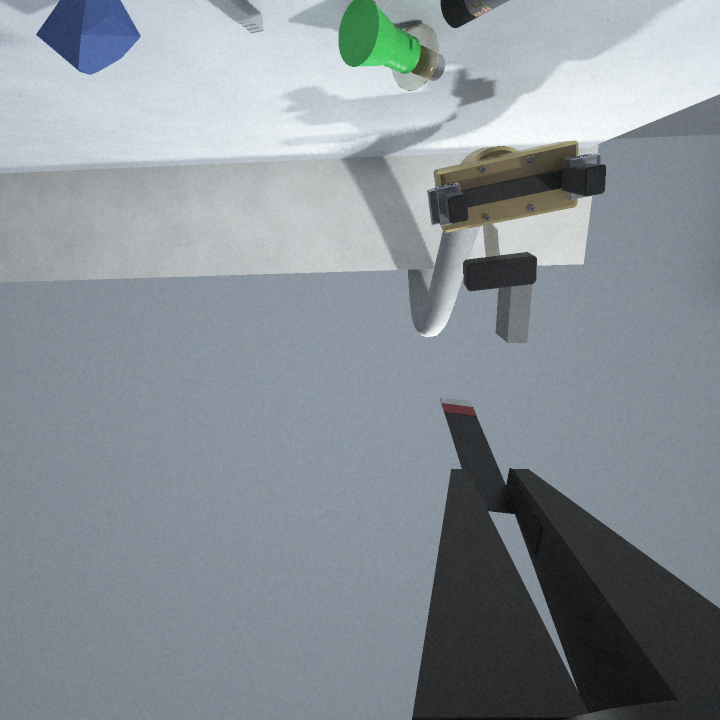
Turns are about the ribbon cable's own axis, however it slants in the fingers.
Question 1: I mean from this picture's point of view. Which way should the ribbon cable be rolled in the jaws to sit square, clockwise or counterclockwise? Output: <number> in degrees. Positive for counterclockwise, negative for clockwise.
9
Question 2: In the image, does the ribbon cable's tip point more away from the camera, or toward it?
Away
